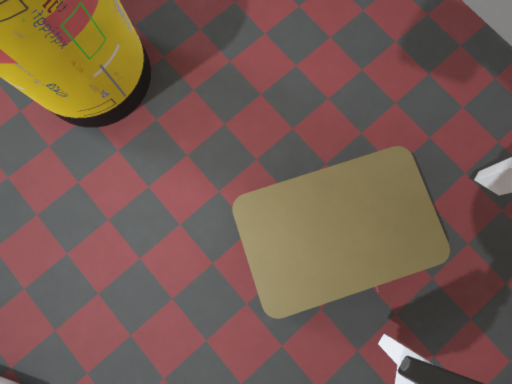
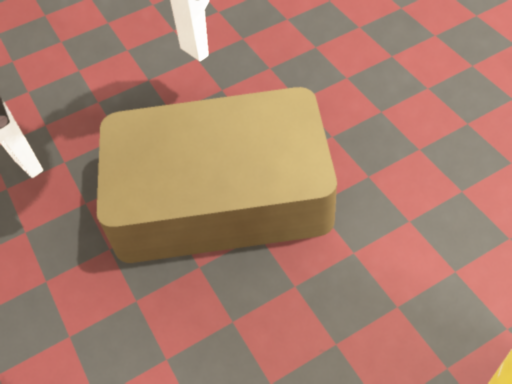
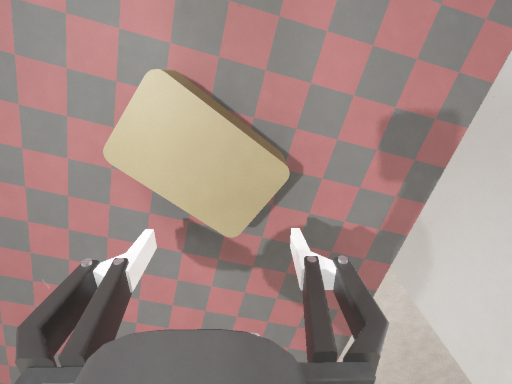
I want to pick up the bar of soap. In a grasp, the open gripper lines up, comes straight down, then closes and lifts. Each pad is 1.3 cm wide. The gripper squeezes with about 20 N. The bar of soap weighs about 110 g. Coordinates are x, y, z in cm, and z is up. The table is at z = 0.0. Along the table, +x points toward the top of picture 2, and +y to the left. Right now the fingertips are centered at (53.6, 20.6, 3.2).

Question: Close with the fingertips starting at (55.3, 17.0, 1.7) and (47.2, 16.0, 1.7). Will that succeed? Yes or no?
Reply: Yes
